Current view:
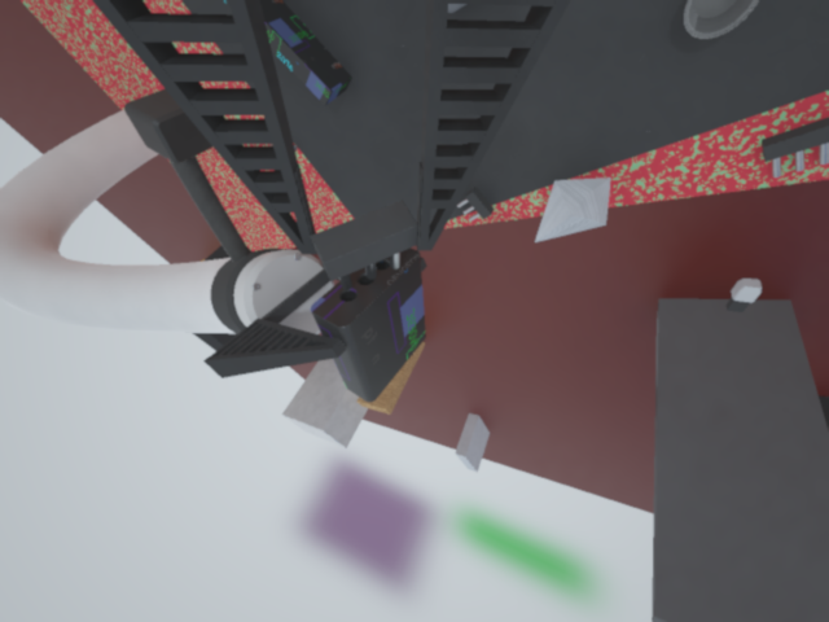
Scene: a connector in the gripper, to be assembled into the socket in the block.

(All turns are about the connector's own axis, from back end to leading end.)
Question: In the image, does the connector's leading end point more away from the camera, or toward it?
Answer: away

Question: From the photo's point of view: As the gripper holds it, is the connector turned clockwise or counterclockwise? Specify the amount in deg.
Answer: counterclockwise, 24.2 degrees

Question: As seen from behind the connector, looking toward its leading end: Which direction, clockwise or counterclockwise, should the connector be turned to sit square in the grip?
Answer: clockwise

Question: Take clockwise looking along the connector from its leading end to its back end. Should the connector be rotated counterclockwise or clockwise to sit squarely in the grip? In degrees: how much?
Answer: counterclockwise, 24.2 degrees
